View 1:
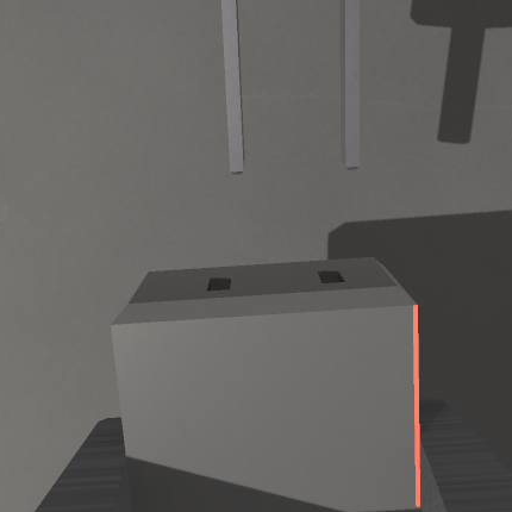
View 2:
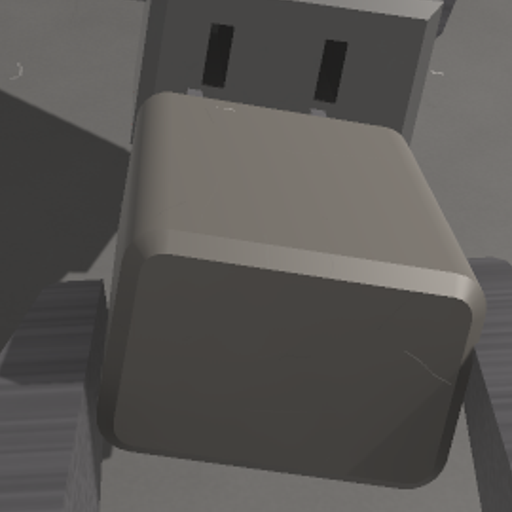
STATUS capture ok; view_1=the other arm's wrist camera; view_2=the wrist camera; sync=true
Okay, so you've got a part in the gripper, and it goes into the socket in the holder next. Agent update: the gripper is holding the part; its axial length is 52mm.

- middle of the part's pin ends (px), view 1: (293, 168)
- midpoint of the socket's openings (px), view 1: (275, 280)
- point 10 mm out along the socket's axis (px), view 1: (269, 191)
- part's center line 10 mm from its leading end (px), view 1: (291, 76)
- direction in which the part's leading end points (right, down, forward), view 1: [0.04, 0.94, 0.35]
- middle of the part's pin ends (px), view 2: (250, 127)
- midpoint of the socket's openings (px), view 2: (274, 63)
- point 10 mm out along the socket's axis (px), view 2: (281, 97)
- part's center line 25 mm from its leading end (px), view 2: (265, 217)
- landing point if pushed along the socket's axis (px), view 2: (244, 85)
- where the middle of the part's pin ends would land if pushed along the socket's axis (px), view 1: (299, 273)

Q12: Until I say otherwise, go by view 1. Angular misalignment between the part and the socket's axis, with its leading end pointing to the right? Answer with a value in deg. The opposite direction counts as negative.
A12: -1

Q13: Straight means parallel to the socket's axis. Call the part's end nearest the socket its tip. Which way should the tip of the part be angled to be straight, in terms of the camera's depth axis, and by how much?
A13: Toward the camera, 5°

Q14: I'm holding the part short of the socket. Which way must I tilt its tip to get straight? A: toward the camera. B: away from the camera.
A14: A

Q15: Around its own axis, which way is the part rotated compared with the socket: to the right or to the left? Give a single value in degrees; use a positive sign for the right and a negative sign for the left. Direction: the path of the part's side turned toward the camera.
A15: -1

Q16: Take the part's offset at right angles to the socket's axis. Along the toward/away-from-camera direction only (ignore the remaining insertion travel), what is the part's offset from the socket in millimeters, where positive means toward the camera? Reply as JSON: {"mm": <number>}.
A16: {"mm": -3.1}

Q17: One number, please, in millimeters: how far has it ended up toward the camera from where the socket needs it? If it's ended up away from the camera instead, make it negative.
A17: -3.1 mm

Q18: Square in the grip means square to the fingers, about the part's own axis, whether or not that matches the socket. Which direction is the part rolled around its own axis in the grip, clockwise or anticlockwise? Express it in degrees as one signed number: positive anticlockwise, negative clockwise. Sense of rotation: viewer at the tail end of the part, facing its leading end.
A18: -14

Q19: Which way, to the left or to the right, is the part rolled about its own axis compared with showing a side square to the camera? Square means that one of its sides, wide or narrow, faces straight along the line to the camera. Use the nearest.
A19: right
